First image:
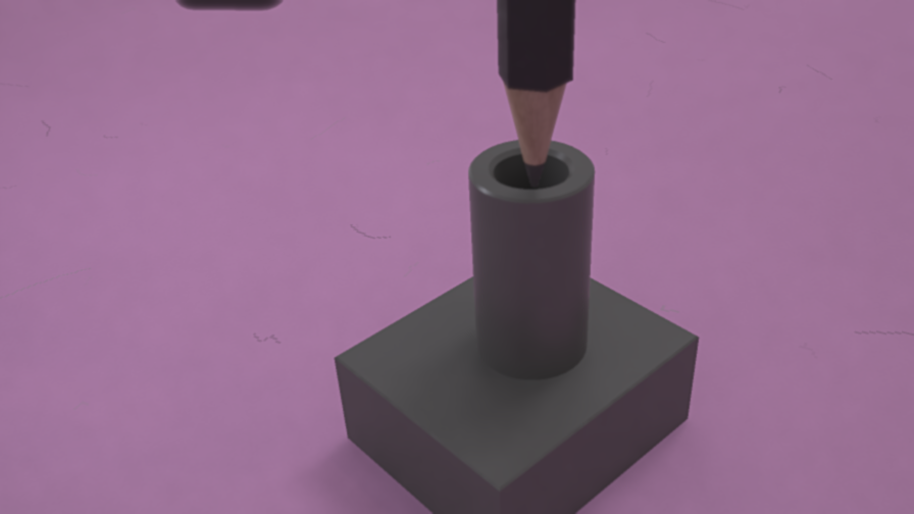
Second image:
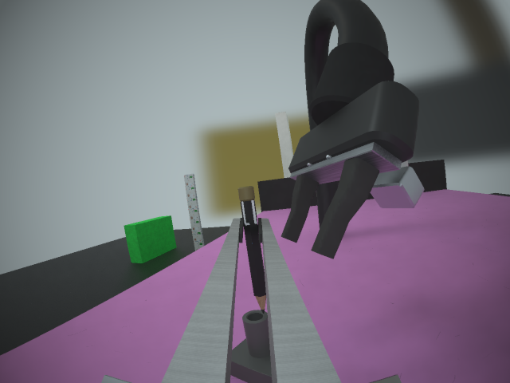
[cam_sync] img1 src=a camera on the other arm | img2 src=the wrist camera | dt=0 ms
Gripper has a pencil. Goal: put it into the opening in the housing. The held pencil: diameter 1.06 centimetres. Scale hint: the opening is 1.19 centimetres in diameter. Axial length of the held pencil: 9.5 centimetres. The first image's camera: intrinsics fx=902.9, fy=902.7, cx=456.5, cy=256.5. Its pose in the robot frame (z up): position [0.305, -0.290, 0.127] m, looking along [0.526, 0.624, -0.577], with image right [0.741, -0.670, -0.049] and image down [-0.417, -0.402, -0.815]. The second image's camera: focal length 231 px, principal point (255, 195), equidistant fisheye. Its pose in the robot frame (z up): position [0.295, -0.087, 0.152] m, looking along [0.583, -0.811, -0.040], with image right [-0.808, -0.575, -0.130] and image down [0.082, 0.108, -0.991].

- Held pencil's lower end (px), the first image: (534, 185)
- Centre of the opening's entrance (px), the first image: (531, 167)
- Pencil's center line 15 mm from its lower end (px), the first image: (535, 92)
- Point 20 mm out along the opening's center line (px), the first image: (531, 45)
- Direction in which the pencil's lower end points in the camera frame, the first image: [0.04, 0.82, 0.58]
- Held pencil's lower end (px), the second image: (263, 313)
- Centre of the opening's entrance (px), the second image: (255, 316)
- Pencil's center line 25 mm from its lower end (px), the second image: (259, 284)
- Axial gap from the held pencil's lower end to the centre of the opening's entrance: 0.8 mm
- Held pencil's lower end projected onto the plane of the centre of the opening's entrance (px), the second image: (263, 314)
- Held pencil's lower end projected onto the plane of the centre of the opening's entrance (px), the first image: (534, 189)
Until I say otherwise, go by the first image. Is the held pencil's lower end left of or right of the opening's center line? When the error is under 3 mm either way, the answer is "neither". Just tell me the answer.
neither
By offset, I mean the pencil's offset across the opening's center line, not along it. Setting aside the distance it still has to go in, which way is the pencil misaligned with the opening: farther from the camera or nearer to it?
Nearer
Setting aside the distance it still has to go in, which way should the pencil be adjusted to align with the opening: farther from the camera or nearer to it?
Farther
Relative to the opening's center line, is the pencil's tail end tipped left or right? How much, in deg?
0°
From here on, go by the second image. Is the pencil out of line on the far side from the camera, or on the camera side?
On the far side from the camera, 1.1 mm.
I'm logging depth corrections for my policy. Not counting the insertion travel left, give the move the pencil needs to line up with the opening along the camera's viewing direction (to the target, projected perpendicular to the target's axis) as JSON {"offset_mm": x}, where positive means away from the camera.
{"offset_mm": -1.1}
